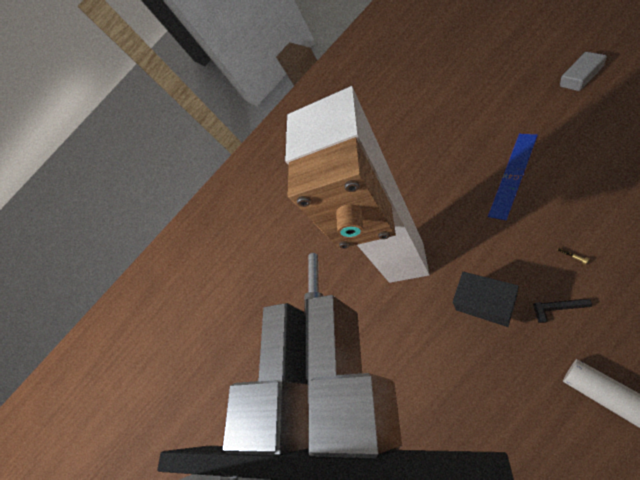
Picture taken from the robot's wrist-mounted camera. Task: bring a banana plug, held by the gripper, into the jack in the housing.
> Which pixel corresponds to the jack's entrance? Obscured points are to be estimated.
(350, 231)
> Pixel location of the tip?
(313, 254)
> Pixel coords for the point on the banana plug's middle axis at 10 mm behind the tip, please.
(313, 276)
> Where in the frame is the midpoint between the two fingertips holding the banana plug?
(312, 309)
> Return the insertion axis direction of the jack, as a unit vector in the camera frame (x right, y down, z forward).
[-0.02, -0.88, 0.48]
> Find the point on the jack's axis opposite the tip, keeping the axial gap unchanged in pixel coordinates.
(352, 264)
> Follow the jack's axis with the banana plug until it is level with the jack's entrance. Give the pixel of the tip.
(312, 220)
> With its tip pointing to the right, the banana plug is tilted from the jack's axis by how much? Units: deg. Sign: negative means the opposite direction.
0
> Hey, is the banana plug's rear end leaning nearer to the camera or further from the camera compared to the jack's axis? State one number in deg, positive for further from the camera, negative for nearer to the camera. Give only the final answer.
0
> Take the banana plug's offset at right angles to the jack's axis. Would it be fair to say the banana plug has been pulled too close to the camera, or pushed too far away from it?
pulled
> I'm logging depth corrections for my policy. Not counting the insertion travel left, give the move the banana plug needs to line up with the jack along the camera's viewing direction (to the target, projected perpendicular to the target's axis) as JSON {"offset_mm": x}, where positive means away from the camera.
{"offset_mm": 12}
